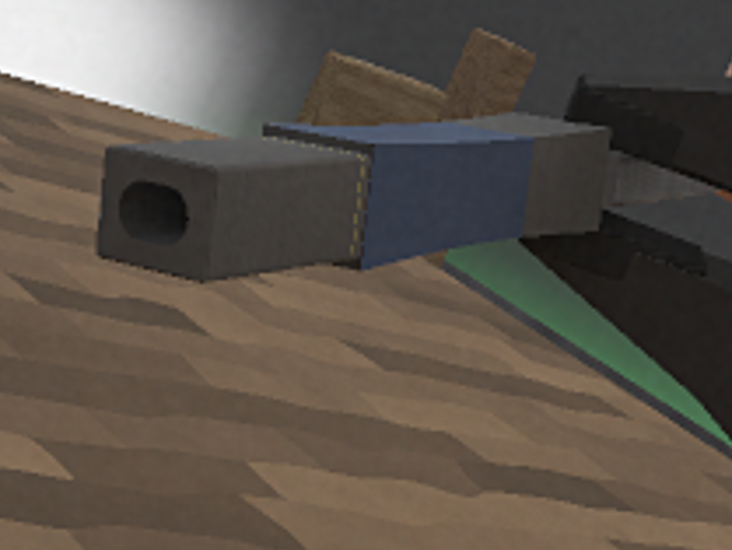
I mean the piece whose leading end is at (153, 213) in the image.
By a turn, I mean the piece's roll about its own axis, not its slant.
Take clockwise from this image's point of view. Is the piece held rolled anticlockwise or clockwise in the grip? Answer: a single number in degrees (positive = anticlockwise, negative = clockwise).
16
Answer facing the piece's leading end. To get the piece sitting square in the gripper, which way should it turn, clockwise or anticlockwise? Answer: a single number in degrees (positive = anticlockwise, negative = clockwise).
-16
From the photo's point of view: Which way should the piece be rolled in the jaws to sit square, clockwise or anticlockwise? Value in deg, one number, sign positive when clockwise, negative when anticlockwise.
16
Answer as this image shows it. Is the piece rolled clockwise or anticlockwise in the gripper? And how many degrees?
anticlockwise, 16°
